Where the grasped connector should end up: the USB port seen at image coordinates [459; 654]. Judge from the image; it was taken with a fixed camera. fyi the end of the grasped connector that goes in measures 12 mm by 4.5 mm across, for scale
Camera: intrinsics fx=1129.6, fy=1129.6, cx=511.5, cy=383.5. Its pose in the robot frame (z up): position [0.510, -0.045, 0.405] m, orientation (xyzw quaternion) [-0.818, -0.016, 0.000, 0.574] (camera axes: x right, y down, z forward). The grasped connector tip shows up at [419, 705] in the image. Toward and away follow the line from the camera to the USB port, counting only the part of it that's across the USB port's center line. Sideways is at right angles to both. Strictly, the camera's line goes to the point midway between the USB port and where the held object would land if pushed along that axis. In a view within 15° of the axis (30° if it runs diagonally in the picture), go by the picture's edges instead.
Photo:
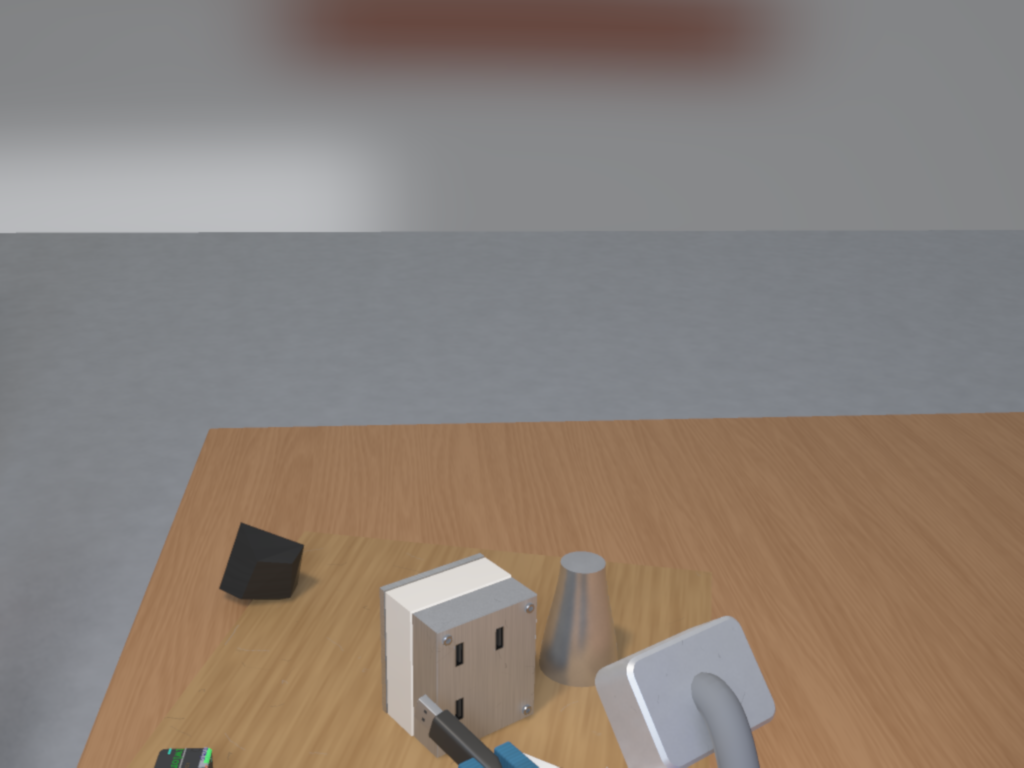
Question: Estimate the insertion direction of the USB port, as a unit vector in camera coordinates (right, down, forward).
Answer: [-0.61, -0.28, 0.74]
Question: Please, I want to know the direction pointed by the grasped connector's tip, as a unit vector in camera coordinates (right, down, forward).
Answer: [-0.72, -0.51, 0.48]
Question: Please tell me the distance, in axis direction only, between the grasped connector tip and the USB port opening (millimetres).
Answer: 19.0
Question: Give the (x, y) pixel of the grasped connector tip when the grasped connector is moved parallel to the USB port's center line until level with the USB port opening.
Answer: [397, 684]
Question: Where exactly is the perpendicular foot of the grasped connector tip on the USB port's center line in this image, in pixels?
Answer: [482, 673]
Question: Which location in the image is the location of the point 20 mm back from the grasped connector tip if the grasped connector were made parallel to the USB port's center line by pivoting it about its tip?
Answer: [444, 727]
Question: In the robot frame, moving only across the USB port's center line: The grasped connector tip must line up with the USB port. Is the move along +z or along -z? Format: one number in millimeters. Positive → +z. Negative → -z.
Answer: 2.9
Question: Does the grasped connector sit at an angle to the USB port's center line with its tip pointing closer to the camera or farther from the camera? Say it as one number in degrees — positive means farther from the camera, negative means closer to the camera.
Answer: -21
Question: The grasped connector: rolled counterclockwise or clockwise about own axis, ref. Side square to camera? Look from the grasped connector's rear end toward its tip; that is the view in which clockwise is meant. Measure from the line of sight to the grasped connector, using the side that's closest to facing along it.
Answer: Clockwise
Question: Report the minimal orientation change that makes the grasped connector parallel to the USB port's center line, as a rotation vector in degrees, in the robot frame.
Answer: [-14, -11, -12]
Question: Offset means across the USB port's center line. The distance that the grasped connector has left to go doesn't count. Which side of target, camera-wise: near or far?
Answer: Near.
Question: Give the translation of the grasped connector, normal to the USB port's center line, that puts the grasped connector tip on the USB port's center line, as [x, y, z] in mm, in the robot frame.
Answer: [27.5, 22.2, 2.9]
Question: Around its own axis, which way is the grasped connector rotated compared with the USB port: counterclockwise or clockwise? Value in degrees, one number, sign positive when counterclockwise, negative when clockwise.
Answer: 0
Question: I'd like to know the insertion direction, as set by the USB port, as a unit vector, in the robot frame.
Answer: [-0.63, 0.78, 0.00]
